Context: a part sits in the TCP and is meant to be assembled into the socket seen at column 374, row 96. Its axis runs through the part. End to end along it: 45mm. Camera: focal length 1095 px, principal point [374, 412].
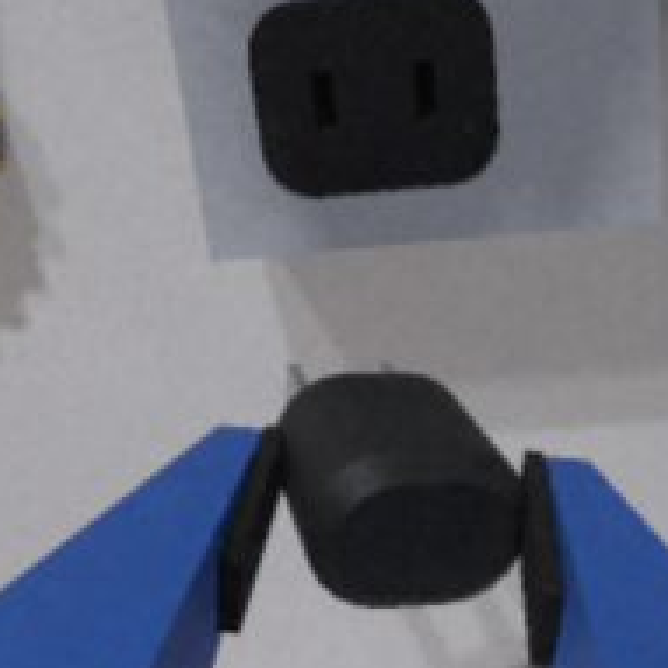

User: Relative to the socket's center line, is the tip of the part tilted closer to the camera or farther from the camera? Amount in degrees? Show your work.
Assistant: Tip at [336, 383]
30 mm back along its center line: [390, 477]
If it were straight, that would be at [310, 490]
The difference has a component of 28.6 px closer to the camera
At about 7.89 px/mm, that's 28.6 / 7.89 = 3.6 mm
Its rear end leans asin(3.6 / 30) = 7° that way, so its tip points farther from the camera
=> Farther, 7°
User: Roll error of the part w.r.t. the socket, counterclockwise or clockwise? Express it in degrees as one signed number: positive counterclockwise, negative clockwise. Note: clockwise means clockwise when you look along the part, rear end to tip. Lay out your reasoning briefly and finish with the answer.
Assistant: Across its tip, its midline runs from [285, 384] to [387, 383]
Matched to the socket, that would run from [285, 393] to [387, 374]
So it's rolled about 11° clockwise
=> -11
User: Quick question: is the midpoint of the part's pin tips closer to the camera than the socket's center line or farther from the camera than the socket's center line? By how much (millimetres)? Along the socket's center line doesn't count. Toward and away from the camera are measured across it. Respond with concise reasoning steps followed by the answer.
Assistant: Tip at [336, 383], socket at [374, 96]
Gap along the axis ≈ 3.7 mm
Pushed straight in, it lands at [339, 373]
Its miss has a component of 274.1 px farther from the camera
Scale that way ≈ 7.33 px/mm
Offset = 274.1 / 7.33 = 37.4 mm
=> Farther, 37.4 mm
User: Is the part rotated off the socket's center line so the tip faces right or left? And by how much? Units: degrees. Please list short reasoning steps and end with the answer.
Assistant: Tip at [336, 383]
30 mm back along its center line: [390, 477]
If it were straight, that would be at [310, 490]
The difference has a component of 72.7 px right
At about 8.96 px/mm, that's 72.7 / 8.96 = 8.1 mm
Its rear end leans asin(8.1 / 30) = 16° that way, so its tip points left
=> Left, 16°
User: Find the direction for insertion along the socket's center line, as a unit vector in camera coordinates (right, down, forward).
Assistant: [0.07, -0.42, 0.91]
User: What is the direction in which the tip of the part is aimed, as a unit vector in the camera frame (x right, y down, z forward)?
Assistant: [-0.23, -0.37, 0.90]
